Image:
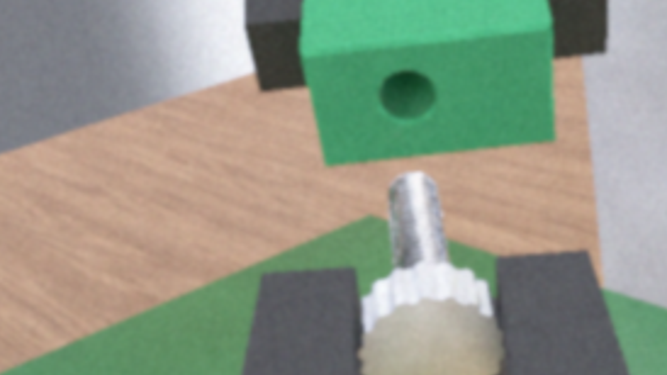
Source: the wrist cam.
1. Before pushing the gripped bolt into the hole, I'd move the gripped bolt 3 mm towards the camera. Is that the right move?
No. That move goes the wrong way. Swing the gripped bolt's tail end 2° left and 2° away from the camera, pivoting on its leading end. Shift the gripped bolt 3 mm away from the camera. Then push it straight in.
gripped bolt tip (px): (412, 193)
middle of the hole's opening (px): (407, 97)
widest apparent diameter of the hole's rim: 57 px
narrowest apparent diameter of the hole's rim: 50 px
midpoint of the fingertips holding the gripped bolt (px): (428, 301)
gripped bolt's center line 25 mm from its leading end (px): (430, 336)
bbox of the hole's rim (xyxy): [378, 71, 435, 121]
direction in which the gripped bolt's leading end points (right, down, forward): [-0.10, -0.69, 0.72]
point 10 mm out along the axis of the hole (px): (409, 141)
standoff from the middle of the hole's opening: 24 mm
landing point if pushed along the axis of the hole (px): (407, 80)
